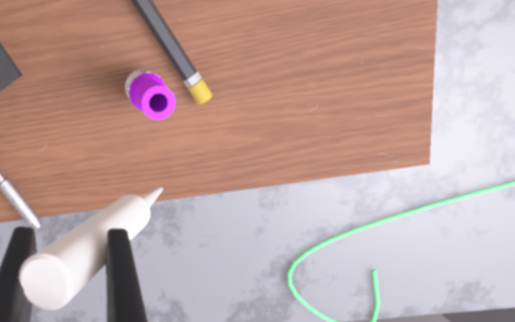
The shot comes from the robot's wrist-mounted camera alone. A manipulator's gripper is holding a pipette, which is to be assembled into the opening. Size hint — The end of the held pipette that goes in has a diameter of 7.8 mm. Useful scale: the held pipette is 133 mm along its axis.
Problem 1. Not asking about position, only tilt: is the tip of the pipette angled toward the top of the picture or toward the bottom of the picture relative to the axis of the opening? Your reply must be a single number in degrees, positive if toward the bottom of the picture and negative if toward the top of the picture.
+5

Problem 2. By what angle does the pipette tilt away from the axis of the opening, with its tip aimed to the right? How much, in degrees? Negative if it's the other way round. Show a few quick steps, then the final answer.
Tip at (161, 188)
50 mm back along its center line: (134, 210)
If it were straight, that would be at (176, 224)
The difference has a component of 41.5 px to the left
At about 2.73 px/mm, that's 41.5 / 2.73 = 15.2 mm
Its tail end leans asin(15.2 / 50) = 18° that way, so its tip points to the right
Final answer: +18

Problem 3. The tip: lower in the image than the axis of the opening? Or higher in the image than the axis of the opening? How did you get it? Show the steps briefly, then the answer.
Tip at (161, 188), opening at (158, 102)
Gap along the axis ≈ 24.9 mm
Pushed straight in, it lands at (155, 175)
Its miss has a component of 73.1 px toward the bottom of the picture
Scale that way ≈ 2.02 px/mm
Offset = 73.1 / 2.02 = 36.2 mm
Final answer: lower

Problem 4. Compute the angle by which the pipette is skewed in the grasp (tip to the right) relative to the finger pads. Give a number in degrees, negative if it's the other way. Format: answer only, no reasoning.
+18

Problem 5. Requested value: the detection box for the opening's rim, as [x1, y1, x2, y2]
[148, 93, 168, 112]

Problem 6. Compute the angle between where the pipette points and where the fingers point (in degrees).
34

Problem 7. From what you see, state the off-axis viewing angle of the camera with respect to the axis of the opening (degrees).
9

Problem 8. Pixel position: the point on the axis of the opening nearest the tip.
(164, 108)
